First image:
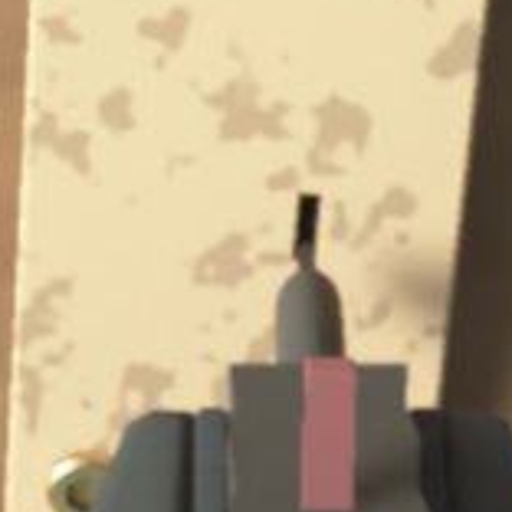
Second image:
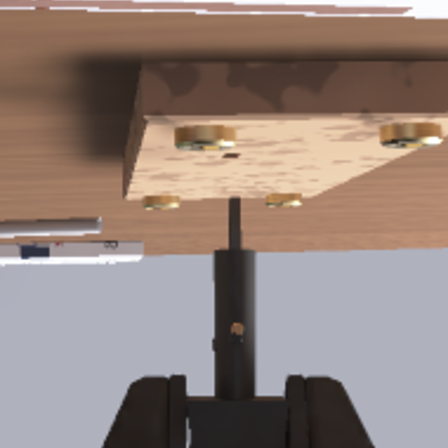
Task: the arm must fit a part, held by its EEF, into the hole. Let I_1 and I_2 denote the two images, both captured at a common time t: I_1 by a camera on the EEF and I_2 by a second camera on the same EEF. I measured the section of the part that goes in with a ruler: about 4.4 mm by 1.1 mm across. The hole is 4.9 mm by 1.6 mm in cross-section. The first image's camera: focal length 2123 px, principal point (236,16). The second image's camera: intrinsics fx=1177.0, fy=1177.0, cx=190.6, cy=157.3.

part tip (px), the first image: (305,274)
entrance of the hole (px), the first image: (307,228)
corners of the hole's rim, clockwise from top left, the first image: (298,192), (323,194), (316,263), (292,261)
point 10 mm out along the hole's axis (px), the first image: (309,296)
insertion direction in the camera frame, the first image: [0.02, -0.32, 0.95]
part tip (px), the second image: (234,199)
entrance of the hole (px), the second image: (231,156)
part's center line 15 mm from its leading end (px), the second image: (235,348)
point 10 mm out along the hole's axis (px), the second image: (233,253)
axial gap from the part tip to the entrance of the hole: 4.6 mm
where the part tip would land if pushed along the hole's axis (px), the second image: (233,154)
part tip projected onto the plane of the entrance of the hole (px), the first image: (305,244)
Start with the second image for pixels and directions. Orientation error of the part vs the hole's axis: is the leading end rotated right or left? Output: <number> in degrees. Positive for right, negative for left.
1
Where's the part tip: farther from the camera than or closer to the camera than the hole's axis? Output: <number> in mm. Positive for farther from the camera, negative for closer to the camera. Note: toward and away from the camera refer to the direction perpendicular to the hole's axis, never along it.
-1.1
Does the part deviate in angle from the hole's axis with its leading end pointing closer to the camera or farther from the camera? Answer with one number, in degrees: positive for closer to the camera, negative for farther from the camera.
-2
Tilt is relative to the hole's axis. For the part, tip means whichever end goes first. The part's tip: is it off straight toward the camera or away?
Away, by 2°.
